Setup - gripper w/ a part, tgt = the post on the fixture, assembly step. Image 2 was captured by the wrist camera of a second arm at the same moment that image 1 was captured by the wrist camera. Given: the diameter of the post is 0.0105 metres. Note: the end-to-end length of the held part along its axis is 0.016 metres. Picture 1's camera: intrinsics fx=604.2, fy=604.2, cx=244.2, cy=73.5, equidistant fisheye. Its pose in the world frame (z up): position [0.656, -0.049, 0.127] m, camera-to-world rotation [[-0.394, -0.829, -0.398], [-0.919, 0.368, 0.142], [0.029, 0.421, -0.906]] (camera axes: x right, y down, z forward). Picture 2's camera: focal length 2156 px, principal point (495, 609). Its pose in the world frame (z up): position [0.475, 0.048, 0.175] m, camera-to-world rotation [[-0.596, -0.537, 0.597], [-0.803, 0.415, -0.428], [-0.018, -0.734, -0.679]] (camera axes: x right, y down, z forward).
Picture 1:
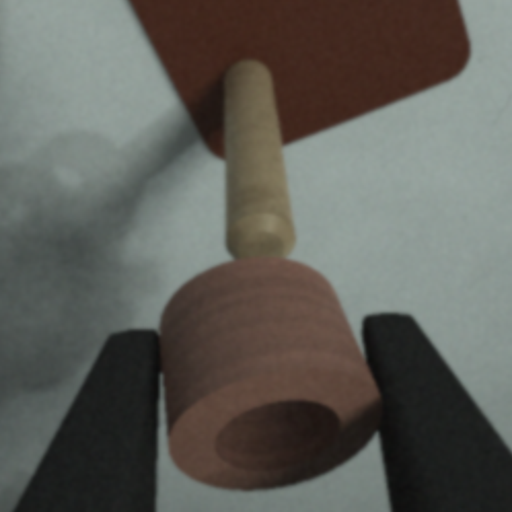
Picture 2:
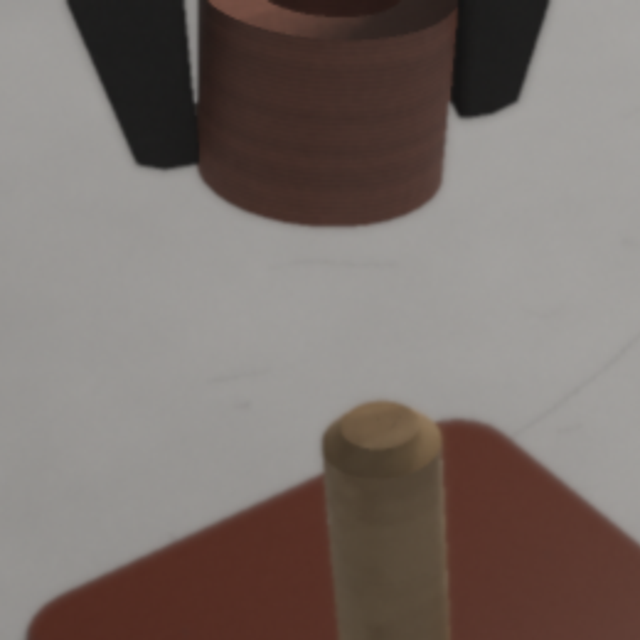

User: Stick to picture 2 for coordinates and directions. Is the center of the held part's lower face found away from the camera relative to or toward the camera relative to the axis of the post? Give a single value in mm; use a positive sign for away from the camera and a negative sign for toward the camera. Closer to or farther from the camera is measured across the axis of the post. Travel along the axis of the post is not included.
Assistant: 6.9

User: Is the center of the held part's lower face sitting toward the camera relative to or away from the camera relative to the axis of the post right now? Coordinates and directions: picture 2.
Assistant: away

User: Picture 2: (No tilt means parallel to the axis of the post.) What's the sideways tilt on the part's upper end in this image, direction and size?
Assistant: Right, 6.8°

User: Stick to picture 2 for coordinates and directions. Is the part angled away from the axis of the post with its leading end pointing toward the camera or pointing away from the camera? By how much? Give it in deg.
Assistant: toward, 4.7°

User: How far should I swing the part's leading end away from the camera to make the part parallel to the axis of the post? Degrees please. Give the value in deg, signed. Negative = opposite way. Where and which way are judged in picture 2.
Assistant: 4.7
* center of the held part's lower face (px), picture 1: (250, 325)
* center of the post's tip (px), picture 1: (261, 249)
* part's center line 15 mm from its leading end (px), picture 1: (277, 432)
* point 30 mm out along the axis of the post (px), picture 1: (274, 425)
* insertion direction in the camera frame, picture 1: [-0.03, -0.42, 0.91]
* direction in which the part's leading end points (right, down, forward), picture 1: [-0.16, -0.36, 0.92]
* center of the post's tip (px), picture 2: (380, 424)
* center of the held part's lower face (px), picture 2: (320, 171)
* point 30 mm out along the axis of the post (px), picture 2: (358, 114)
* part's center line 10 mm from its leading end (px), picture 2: (325, 55)
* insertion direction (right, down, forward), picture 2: [0.02, 0.73, 0.68]
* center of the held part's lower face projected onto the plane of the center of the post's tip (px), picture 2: (337, 379)
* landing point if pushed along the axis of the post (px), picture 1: (244, 210)

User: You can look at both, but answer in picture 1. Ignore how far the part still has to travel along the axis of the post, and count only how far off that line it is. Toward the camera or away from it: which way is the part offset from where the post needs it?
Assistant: Toward

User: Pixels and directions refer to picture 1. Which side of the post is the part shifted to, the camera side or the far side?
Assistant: The camera side, 7.4 mm.
